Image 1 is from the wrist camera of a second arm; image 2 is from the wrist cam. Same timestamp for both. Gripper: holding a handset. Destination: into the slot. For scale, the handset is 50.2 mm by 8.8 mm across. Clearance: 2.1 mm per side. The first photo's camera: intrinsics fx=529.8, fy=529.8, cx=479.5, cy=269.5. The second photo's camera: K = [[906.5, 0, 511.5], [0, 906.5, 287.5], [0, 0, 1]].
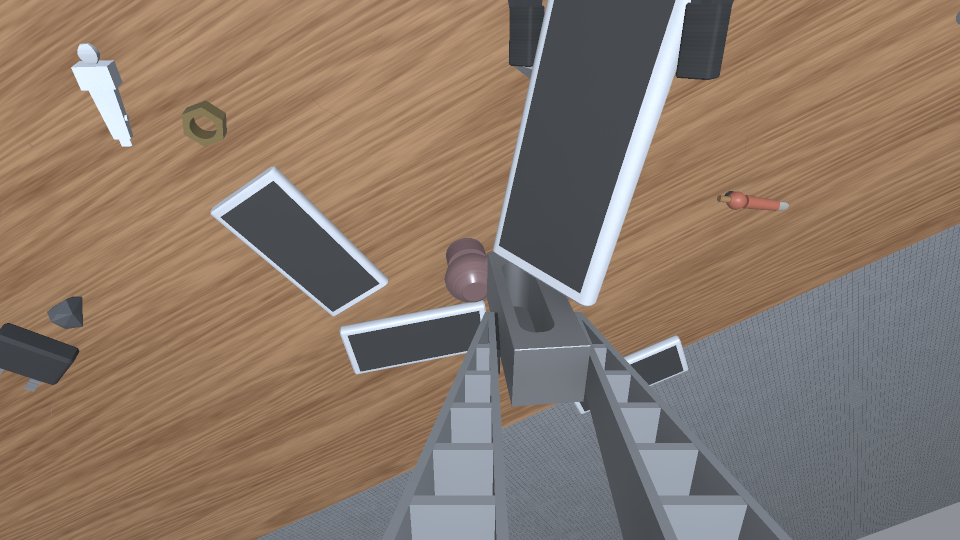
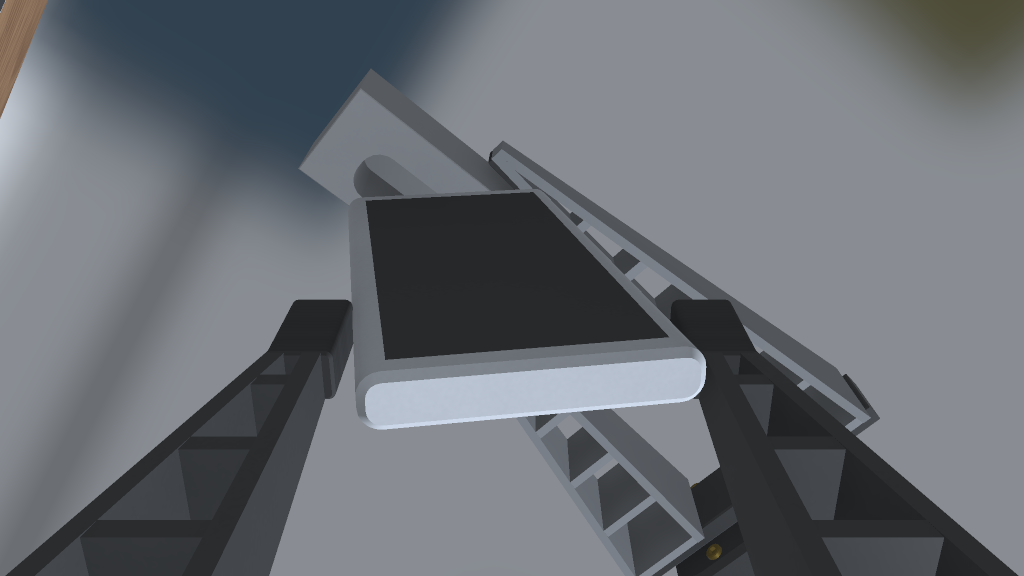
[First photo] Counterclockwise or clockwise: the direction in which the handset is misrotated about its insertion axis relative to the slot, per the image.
counterclockwise
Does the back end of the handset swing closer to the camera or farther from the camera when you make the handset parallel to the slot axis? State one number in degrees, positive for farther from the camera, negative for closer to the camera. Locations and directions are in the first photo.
0.2
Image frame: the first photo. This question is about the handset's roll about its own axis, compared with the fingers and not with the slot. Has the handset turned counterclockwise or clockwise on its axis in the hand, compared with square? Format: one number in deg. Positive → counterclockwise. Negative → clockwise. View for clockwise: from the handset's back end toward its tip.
0.6
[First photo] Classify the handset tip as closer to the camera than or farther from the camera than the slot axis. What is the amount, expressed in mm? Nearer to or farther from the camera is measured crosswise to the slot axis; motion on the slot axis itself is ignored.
Farther, 5.1 mm
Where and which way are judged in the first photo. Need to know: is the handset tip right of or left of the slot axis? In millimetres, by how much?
Right, 5.7 mm
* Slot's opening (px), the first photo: [525, 293]
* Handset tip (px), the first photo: [541, 276]
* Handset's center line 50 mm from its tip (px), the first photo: [574, 156]
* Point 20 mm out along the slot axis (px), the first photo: [528, 248]
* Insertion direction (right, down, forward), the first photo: [-0.01, 0.88, 0.47]
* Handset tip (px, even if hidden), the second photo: [449, 209]
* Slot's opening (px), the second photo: [444, 229]
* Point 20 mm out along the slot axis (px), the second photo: [442, 258]
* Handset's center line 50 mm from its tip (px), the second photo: [477, 266]
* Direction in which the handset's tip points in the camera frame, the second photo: [-0.18, -0.31, 0.93]
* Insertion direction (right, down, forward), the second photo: [-0.04, -0.41, 0.91]
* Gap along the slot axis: 5.3 mm
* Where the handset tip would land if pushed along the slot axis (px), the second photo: [449, 202]
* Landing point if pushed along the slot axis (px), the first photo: [540, 287]
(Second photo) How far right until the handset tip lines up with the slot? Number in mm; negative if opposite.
-0.7
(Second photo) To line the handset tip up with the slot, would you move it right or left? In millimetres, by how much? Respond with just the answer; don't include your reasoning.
Left, 0.7 mm
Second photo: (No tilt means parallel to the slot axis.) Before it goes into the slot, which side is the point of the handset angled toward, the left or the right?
It's angled toward the left.
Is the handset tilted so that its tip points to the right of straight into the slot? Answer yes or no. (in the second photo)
no
